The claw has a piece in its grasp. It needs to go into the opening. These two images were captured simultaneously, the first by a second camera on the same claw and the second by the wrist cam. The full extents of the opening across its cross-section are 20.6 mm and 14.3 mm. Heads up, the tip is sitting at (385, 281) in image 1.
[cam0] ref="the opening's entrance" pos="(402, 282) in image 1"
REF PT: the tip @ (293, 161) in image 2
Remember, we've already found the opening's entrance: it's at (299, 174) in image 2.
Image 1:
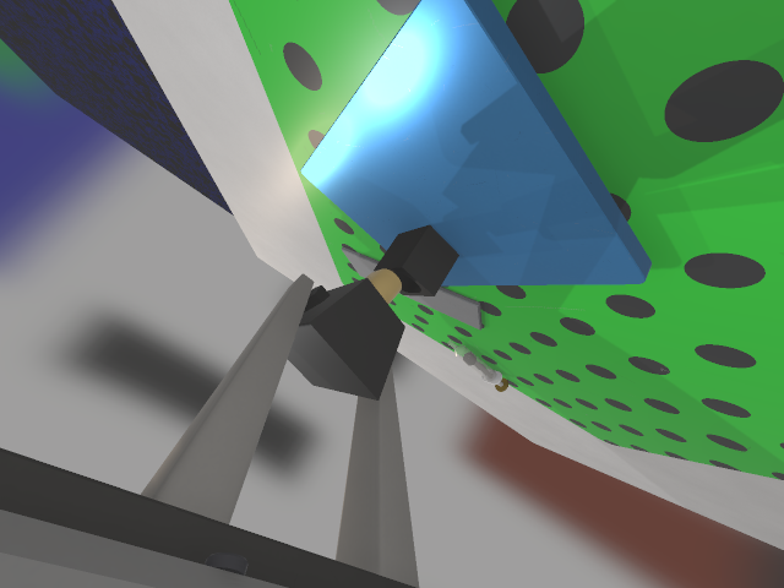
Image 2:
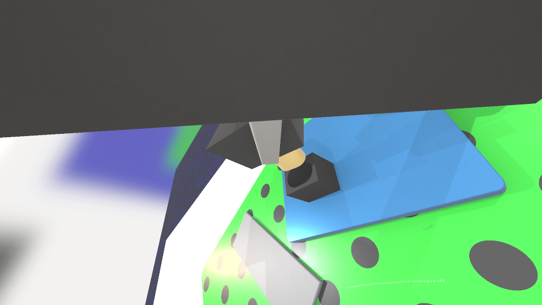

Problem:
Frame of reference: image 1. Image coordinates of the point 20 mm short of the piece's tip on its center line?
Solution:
(354, 314)

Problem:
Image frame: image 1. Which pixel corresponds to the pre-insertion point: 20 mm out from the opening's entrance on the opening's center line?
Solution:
(376, 322)

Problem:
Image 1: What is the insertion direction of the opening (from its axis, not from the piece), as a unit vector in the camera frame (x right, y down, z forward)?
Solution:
[0.52, -0.81, 0.27]

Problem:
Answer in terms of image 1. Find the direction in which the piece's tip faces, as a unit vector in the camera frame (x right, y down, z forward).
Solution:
[0.56, -0.64, 0.53]

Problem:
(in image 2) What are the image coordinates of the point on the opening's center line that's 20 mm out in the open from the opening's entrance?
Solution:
(274, 163)

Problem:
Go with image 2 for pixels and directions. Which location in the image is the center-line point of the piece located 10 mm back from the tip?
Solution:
(284, 151)

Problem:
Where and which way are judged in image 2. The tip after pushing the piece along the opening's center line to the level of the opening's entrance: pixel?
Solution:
(298, 164)

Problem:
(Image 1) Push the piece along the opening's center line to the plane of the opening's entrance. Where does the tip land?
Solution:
(391, 272)

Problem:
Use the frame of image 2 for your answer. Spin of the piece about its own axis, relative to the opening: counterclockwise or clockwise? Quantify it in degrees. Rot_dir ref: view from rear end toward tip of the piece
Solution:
0°

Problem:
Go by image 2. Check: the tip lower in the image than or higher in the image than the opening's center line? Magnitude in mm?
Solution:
6 mm higher

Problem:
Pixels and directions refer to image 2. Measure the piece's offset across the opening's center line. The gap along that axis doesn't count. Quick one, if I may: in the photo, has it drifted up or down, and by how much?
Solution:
Up, 6 mm

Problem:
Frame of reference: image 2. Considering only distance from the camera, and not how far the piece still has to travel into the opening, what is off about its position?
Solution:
It is too far from the camera

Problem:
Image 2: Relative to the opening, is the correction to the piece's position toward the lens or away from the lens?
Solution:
Toward the lens

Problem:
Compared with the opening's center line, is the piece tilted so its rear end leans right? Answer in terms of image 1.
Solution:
no

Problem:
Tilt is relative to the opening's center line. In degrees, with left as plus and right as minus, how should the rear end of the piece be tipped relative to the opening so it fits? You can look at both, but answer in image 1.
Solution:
-8°
